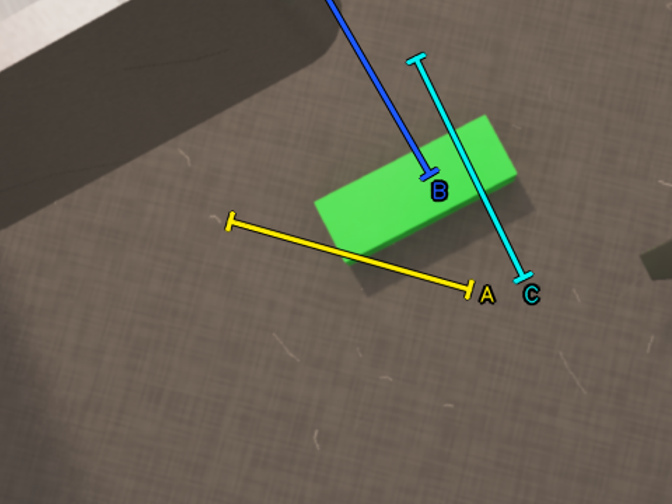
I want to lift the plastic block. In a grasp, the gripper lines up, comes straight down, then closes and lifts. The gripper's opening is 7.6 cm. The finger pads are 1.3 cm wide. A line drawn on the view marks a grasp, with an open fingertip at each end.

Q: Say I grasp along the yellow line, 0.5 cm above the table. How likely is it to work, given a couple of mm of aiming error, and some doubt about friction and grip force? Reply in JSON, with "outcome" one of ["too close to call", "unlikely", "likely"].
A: {"outcome": "unlikely"}
